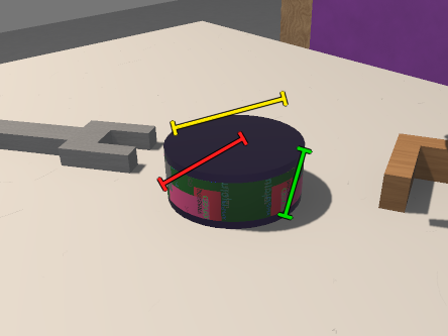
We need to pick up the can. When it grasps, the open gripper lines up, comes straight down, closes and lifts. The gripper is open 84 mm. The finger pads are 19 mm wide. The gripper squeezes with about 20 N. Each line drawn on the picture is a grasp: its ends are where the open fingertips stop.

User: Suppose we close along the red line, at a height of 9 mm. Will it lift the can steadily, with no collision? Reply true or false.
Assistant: false
